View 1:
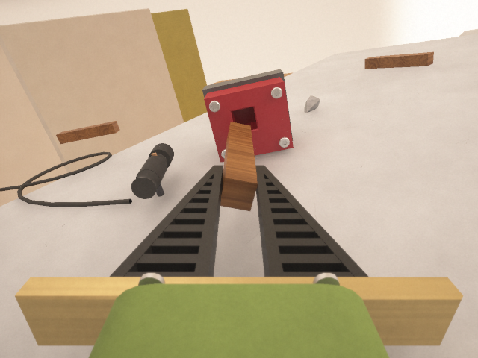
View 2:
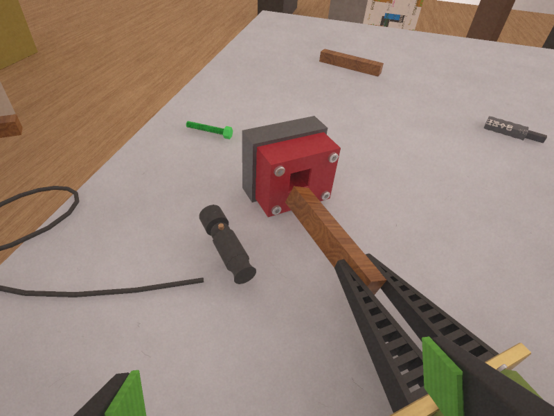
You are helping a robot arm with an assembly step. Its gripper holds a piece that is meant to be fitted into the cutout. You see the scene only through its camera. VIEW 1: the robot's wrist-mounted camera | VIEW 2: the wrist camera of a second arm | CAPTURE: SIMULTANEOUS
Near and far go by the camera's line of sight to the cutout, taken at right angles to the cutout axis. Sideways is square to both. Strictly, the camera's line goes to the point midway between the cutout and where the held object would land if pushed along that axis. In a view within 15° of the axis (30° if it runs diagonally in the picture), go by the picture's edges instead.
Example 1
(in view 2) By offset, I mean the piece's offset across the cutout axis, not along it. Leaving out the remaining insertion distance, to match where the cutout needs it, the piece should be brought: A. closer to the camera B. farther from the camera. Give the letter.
A

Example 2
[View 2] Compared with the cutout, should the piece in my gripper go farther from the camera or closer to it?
It should go closer to the camera.

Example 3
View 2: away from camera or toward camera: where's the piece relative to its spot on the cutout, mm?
away from camera, 2 mm

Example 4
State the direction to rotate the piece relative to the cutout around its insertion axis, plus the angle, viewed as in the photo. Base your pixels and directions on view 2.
counterclockwise, 24.2°

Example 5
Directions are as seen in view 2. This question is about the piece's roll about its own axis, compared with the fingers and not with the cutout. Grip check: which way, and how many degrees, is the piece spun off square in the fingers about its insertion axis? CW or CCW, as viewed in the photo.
CW 12.0°

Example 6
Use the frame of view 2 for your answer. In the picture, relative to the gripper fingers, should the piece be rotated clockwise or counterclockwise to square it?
It should be rotated counterclockwise.

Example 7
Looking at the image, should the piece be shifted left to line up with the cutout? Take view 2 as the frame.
No

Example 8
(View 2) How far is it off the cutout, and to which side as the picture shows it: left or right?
7 mm to the left
